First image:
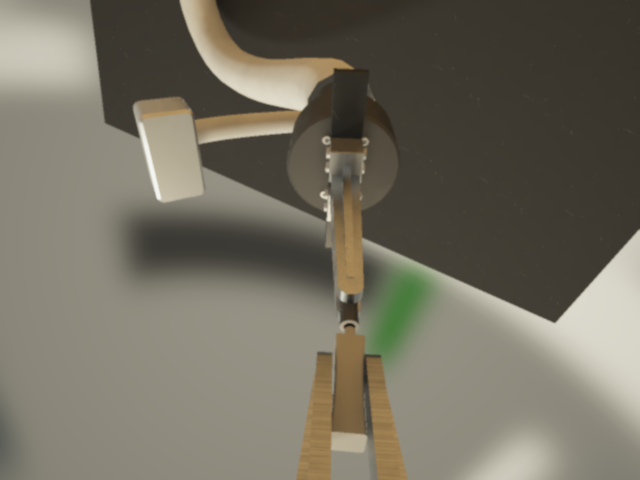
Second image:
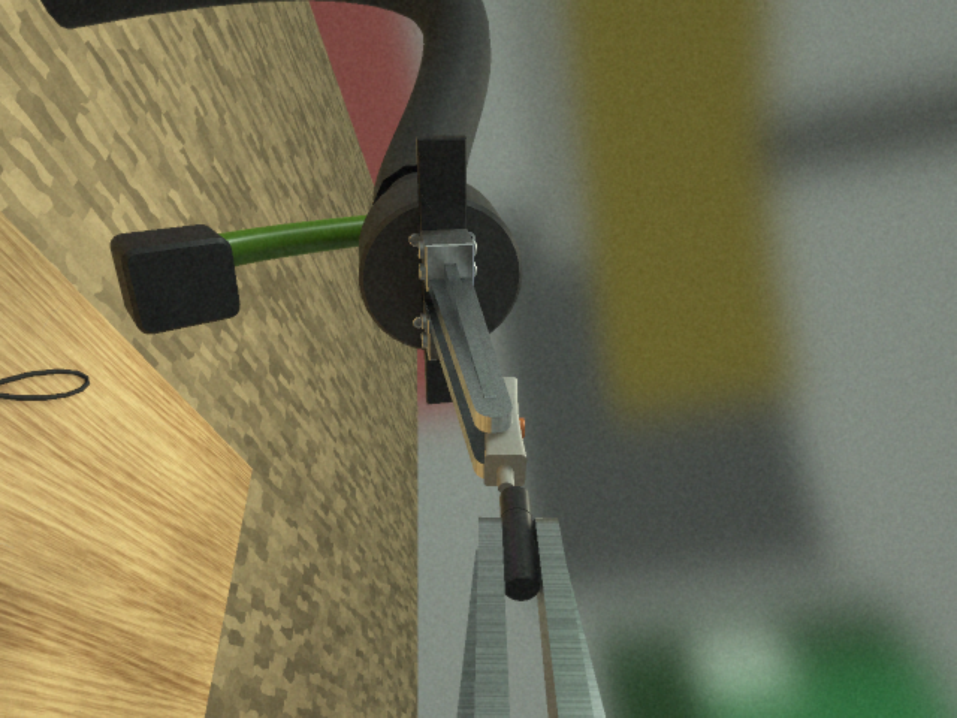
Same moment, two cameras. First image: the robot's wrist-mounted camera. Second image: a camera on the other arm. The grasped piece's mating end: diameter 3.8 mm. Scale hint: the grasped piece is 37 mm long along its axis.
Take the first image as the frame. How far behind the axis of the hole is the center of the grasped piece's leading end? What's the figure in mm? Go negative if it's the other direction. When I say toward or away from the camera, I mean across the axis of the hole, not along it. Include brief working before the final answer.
The first image: leading end at (349, 330), hole at (349, 326)
The second image: leading end at (506, 488), hole at (514, 497)
Let g be the gap along the axis, d the offset away from the first image's camera, and s the offset to the right in the first image
s ≈ 0.1 mm
In the first image it looks 1.0 mm out along the axis: 0.77 g + 0.64 d = 1.0
In the second image it looks -1.8 mm across the axis (right is positive): 0.98 d - 0.2 s = -1.8
Solving: g = 2.8 mm, d = -1.8 mm
So: -1.8

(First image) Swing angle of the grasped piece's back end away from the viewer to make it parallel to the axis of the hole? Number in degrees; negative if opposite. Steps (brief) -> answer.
If it were straight, the grasped piece would be seen about 51° from end-on
It's seen about 50° from end-on
Its back end leans 51 - 50 = 1° toward the viewer, so its leading end points away from the viewer
So: +1

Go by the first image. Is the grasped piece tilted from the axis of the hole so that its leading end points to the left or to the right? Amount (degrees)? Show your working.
Leading end at (349, 330)
30 mm back along its center line: (347, 416)
If it were straight, that would be at (353, 418)
The difference has a component of 5.7 px to the left
At about 3.69 px/mm, that's 5.7 / 3.69 = 1.5 mm
Its back end leans asin(1.5 / 30) = 3° that way, so its leading end points to the right
So: Right, 3 degrees
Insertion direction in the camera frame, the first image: [0.03, -0.62, 0.79]
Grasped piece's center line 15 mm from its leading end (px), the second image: (502, 444)
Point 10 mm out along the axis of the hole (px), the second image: (512, 467)
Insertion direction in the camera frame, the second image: [-0.01, 0.48, -0.88]
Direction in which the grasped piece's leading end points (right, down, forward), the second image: [0.01, 0.53, -0.85]
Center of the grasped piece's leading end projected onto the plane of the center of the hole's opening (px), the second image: (506, 497)
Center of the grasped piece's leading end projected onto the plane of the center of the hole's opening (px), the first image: (349, 323)

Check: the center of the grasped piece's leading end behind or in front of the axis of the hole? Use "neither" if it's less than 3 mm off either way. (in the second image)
neither

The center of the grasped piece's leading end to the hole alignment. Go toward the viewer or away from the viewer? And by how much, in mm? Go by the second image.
Away, 0.3 mm
